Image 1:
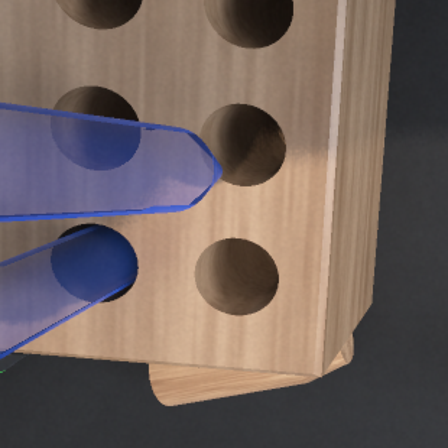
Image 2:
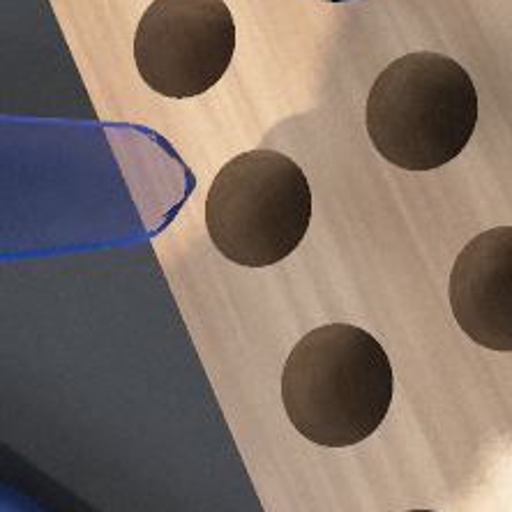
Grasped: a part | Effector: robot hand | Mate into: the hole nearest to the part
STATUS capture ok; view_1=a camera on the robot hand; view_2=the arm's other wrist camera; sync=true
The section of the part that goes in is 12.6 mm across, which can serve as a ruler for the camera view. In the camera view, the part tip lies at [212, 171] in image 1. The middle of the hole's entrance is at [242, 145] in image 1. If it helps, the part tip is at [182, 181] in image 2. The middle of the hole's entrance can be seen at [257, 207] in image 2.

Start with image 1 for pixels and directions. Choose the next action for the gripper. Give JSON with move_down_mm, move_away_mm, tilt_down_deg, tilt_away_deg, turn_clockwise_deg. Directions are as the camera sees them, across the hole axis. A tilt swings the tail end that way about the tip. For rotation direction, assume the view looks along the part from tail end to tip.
{"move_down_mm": -2.4, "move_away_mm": -1.1, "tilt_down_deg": 12, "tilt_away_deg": -1, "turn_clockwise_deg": 0}
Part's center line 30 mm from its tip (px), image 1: [78, 165]
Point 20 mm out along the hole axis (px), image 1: [189, 162]
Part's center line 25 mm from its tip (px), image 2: [35, 186]
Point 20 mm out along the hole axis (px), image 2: [139, 196]
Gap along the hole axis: 11.9 mm
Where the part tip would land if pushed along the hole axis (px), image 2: [249, 189]
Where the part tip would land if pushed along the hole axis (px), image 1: [242, 160]

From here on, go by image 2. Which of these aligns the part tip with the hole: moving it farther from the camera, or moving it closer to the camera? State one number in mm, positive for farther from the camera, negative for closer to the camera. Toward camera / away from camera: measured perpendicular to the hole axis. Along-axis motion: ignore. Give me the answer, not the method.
-1.5

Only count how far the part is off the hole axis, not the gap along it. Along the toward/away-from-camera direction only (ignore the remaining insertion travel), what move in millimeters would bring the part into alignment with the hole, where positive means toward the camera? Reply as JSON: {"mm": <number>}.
{"mm": 1.5}
